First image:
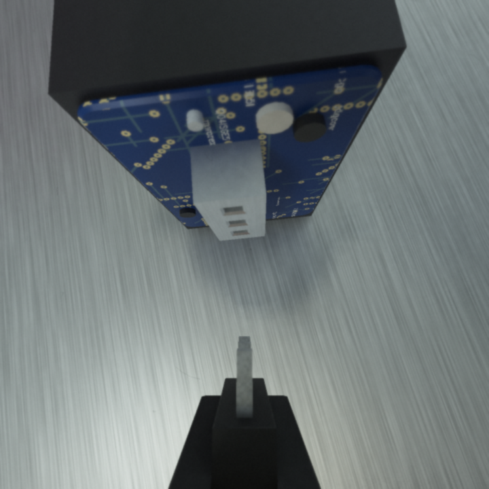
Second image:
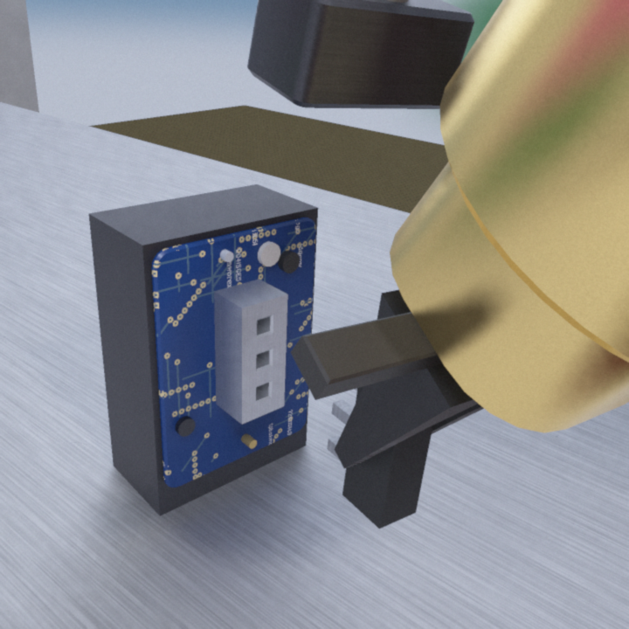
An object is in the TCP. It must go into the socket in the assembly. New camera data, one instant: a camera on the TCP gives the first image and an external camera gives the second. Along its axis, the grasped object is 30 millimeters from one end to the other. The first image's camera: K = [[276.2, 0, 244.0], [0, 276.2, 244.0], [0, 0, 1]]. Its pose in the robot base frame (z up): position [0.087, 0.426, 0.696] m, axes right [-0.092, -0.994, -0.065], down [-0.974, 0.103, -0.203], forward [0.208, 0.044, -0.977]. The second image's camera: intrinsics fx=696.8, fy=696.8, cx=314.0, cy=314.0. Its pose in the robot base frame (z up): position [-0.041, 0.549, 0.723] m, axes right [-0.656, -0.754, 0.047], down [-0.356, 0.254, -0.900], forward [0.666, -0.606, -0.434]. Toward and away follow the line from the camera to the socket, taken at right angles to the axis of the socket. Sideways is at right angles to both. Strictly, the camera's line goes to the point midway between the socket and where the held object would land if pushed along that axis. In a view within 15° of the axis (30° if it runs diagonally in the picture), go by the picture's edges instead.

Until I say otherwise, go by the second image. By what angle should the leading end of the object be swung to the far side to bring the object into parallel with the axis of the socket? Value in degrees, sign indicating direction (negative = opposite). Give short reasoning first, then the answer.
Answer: Leading end at [337, 406]
20 mm back along its center line: [383, 442]
If it were straight, that would be at [388, 440]
The difference has a component of 2.7 px to the near side
At about 2.02 px/mm, that's 2.7 / 2.02 = 1.3 mm
Its back end leans asin(1.3 / 20) = 4° that way, so its leading end points to the far side
Final answer: -4

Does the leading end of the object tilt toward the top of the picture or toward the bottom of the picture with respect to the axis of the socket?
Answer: Up

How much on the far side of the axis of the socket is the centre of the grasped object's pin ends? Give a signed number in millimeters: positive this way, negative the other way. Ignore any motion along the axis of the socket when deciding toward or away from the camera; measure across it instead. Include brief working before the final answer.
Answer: The second image: leading end at [337, 406], socket at [264, 360]
The first image: leading end at [244, 342], socket at [237, 223]
Let g be the gap along the axis, d the offset away from the second image's camera, and s the offset downward in the second image
s ≈ -0.4 mm
In the second image it looks 24.3 mm out along the axis: 0.73 g + 0.69 d = 24.3
In the first image it looks -1.0 mm across the axis (right is positive): 0.78 d - 0.63 s = -1.0
Solving: g = 34.8 mm, d = -1.6 mm
Final answer: -1.6

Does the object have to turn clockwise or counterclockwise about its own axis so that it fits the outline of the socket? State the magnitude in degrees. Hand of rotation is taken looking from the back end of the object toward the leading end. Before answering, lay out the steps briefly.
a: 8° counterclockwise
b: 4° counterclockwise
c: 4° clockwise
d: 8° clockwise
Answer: Across its leading end, its midline runs from [331, 447] to [342, 363]
Matched to the socket, that would run from [334, 446] to [340, 364]
So it's rolled about 4° clockwise
Final answer: b

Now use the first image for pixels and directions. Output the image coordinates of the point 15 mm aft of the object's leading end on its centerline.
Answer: [244, 401]

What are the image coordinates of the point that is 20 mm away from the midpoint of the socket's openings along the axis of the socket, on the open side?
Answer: [243, 288]

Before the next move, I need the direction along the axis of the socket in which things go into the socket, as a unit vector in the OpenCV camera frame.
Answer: [-0.09, -0.97, 0.21]

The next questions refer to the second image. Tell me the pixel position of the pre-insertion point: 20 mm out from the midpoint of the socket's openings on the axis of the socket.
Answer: [305, 387]

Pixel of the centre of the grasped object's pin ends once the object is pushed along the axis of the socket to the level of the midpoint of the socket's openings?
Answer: [262, 357]

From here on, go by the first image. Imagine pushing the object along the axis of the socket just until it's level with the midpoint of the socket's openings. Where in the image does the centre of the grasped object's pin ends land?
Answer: [234, 222]

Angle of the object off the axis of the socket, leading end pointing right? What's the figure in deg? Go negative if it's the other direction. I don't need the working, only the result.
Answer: 5

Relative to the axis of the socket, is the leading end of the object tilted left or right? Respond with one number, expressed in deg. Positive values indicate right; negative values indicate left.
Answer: 5
